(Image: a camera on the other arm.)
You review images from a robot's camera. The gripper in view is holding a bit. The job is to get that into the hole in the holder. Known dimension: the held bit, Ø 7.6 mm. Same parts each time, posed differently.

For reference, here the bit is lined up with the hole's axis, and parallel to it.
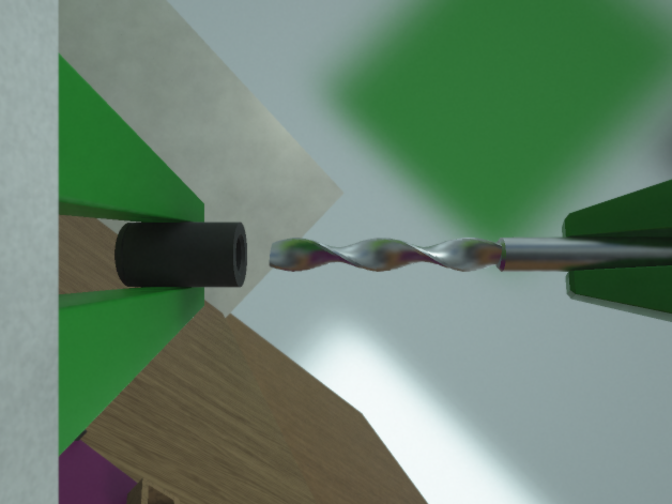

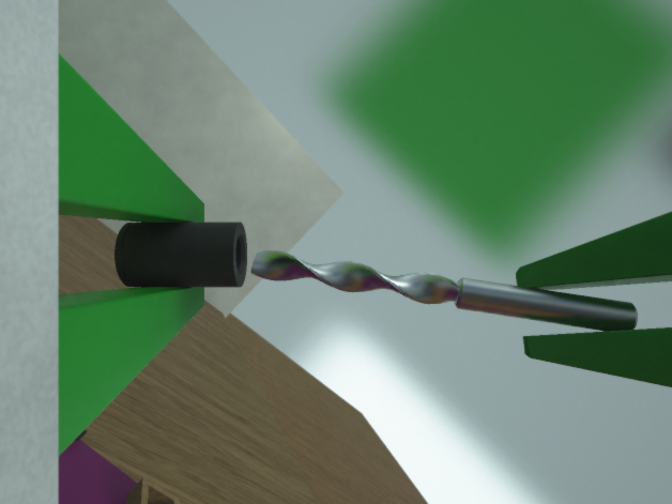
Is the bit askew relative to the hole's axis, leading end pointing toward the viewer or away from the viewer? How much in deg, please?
Away, 2°

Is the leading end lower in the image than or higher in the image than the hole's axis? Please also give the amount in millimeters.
Lower, 1.8 mm
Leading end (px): x=255, y=262

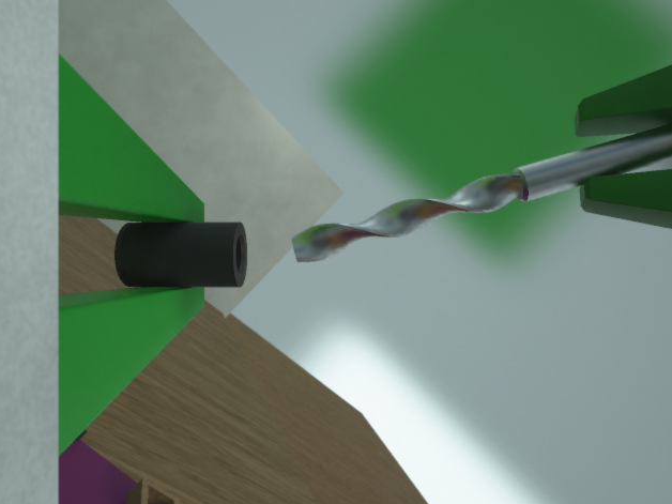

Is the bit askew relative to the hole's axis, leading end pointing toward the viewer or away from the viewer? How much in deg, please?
Toward, 4°

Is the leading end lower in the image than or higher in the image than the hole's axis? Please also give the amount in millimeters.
Higher, 1.0 mm
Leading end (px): x=294, y=249

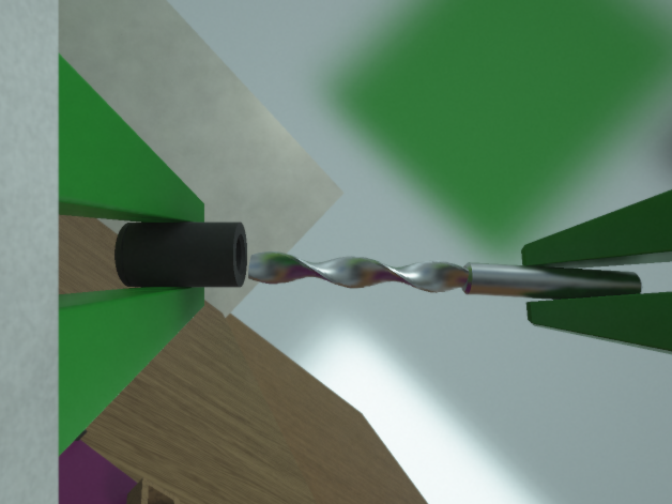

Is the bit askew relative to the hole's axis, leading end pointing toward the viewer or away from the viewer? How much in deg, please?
Toward, 5°

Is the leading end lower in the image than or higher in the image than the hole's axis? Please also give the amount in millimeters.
Lower, 2.7 mm
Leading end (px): x=250, y=266

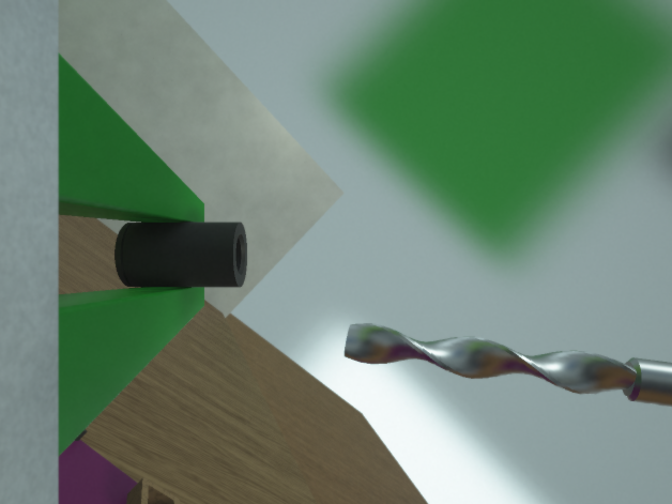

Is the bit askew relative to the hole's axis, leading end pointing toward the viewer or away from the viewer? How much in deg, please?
Away, 6°

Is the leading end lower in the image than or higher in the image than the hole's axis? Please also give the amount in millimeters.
Lower, 17.5 mm
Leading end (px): x=347, y=340

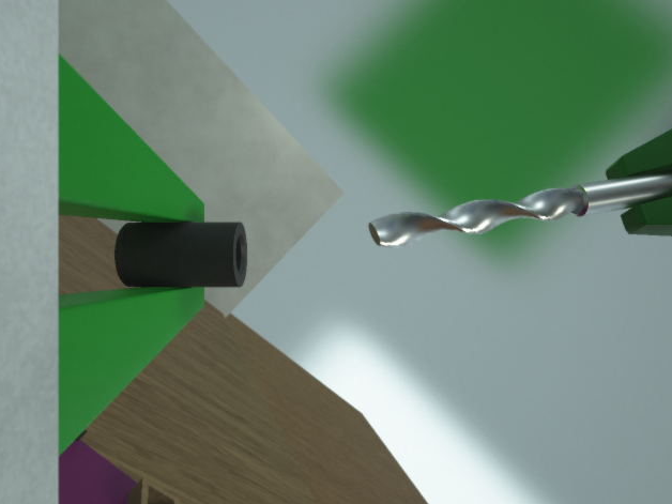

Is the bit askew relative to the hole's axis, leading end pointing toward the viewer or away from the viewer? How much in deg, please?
Toward, 16°

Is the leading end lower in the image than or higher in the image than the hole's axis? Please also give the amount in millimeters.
Higher, 4.4 mm
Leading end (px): x=374, y=234

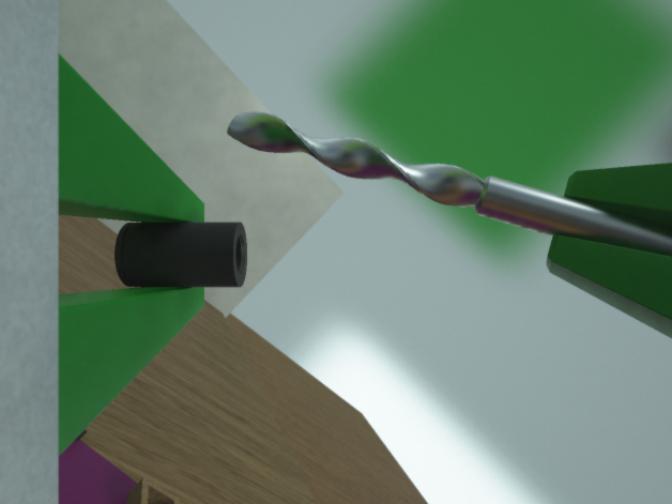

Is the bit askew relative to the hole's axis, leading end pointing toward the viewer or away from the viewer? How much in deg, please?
Away, 7°

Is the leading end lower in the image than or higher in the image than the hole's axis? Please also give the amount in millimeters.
Higher, 27.6 mm
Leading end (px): x=235, y=123
